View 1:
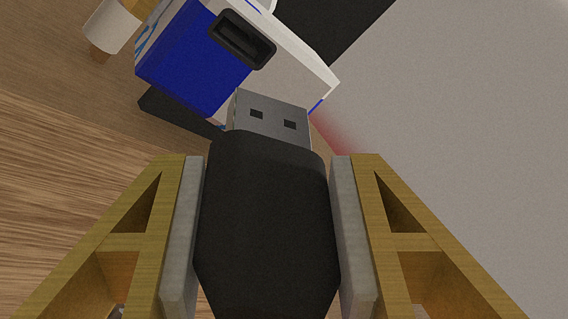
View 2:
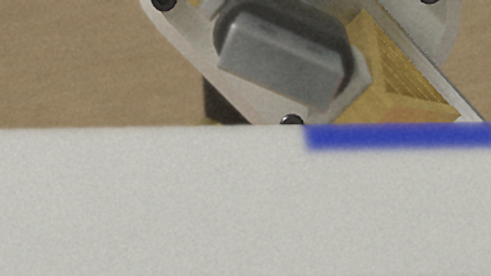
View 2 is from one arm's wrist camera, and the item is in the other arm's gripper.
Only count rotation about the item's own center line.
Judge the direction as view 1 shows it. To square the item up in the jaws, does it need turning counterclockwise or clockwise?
counterclockwise
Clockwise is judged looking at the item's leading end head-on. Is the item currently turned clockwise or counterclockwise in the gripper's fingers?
counterclockwise
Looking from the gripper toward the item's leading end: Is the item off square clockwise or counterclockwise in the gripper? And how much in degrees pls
21.4° clockwise
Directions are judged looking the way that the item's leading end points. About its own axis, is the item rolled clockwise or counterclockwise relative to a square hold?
clockwise
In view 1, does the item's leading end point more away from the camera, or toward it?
away
